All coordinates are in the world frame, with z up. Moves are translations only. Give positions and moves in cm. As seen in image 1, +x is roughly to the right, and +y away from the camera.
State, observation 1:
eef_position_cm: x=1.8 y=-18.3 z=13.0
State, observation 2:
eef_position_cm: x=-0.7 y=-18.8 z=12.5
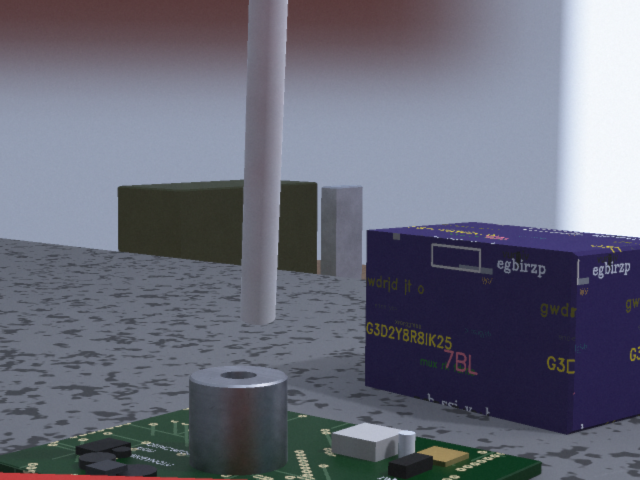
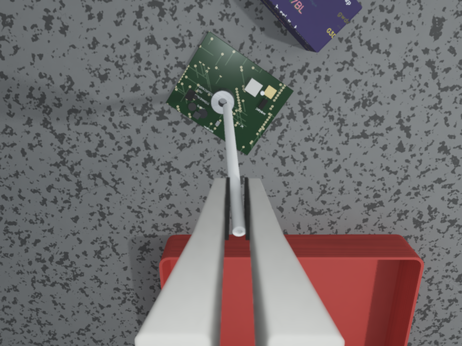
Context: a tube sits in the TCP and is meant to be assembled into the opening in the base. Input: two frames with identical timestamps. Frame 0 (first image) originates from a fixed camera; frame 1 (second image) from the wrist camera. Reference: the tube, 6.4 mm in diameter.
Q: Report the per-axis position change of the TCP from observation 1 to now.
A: x=-2.5 y=-0.5 z=-0.5
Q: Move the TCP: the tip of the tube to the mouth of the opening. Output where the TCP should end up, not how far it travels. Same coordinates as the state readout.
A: x=-1.0 y=-18.6 z=11.4
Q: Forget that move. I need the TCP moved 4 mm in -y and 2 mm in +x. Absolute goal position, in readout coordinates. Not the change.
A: x=-0.5 y=-19.2 z=12.5
